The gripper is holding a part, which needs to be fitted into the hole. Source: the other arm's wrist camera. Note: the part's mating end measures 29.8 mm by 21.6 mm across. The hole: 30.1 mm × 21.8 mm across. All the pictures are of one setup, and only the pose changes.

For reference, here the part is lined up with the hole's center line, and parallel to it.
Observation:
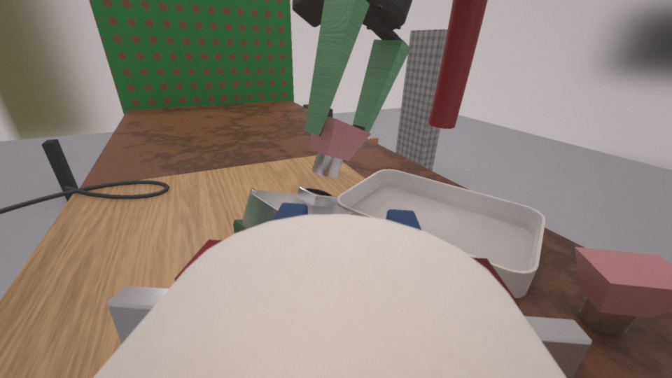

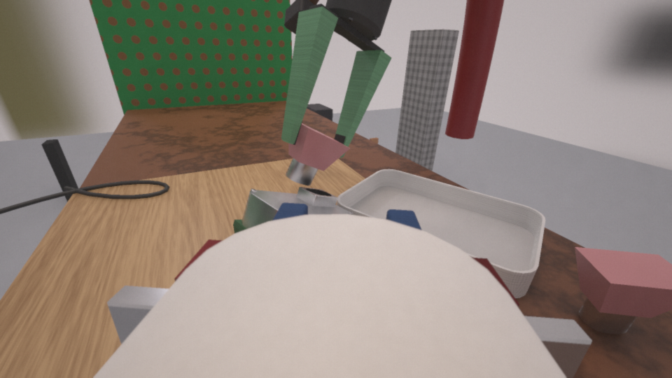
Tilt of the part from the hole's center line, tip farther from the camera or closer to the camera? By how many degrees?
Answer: farther, 2°
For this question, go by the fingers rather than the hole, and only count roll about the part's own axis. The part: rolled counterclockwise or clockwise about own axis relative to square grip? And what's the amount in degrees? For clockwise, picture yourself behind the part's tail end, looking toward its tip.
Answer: 0°
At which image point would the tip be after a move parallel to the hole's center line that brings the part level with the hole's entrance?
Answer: (296, 184)

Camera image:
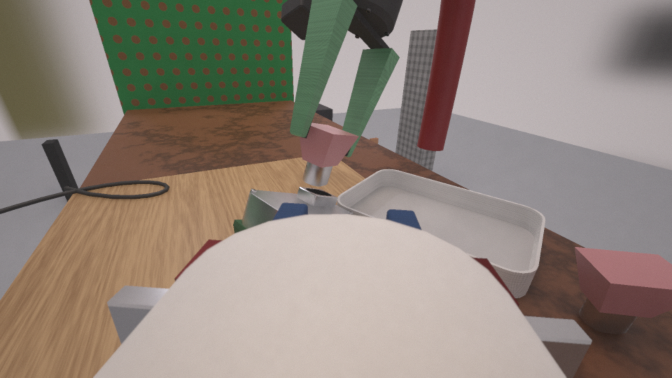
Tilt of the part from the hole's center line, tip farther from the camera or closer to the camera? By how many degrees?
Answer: farther, 8°
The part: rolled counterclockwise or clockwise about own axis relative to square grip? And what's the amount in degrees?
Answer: counterclockwise, 18°
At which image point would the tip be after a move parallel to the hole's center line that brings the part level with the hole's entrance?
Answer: (311, 191)

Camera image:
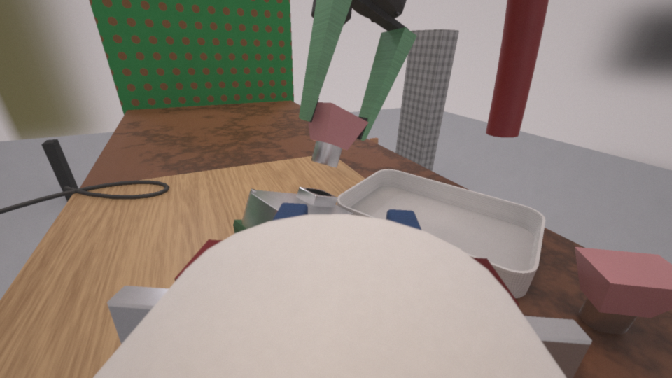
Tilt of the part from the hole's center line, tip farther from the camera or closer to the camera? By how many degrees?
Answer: closer, 6°
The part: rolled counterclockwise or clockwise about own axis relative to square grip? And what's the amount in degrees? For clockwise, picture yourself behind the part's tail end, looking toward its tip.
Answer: counterclockwise, 14°
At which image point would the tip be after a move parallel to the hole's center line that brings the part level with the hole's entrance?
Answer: (315, 191)

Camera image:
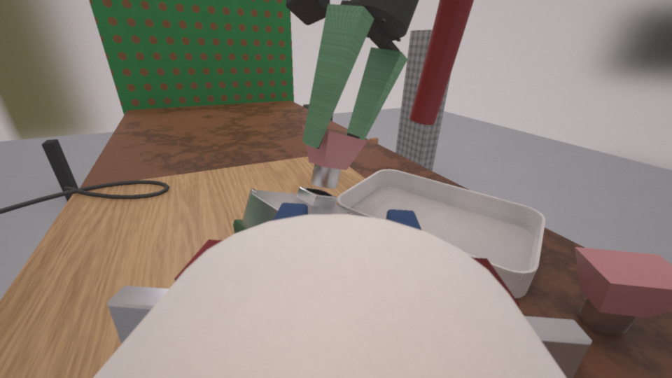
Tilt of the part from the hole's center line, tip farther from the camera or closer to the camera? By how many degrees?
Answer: farther, 1°
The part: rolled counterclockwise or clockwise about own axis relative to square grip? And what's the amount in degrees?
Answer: clockwise, 8°
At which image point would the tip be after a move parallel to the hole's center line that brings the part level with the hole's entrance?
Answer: (321, 193)

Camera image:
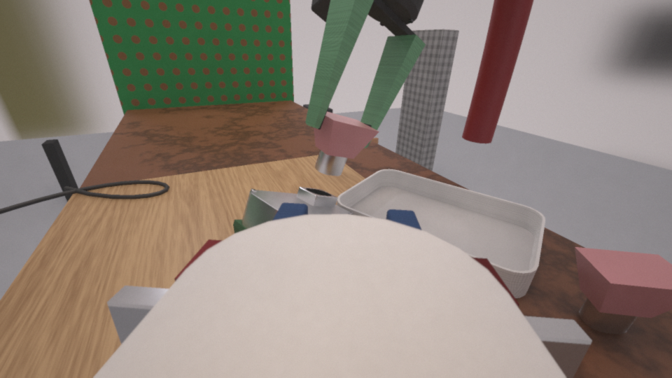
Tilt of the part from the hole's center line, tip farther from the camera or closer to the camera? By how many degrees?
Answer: farther, 12°
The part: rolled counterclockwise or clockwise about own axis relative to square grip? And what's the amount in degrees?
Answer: counterclockwise, 1°
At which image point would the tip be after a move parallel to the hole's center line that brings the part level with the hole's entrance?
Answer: (320, 193)

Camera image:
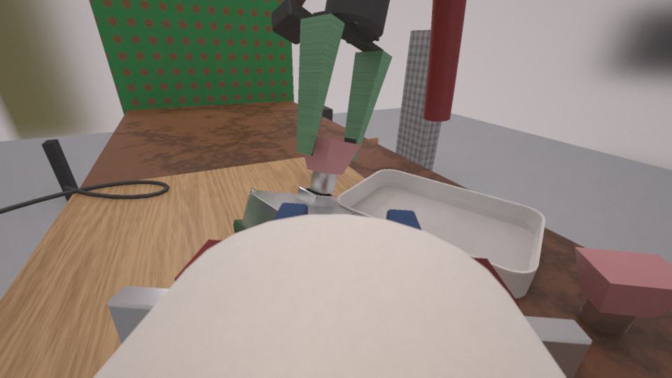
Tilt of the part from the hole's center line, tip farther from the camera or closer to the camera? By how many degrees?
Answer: 0°
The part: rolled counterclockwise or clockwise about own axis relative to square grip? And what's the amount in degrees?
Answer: counterclockwise, 8°
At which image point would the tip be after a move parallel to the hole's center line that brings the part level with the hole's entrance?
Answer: (321, 192)

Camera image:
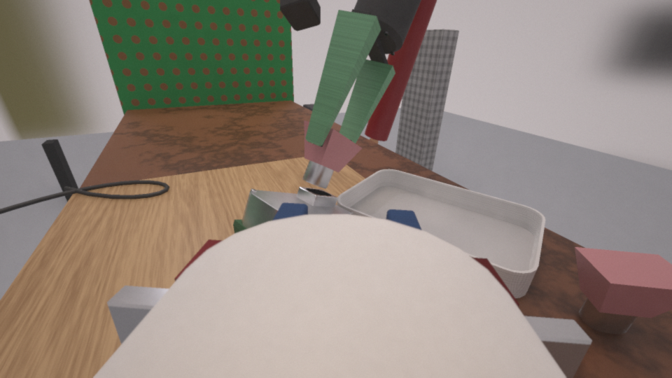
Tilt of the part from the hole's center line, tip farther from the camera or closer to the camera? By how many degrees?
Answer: closer, 6°
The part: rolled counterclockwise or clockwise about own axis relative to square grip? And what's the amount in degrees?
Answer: clockwise, 12°
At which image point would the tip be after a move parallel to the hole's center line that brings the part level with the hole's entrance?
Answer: (312, 190)
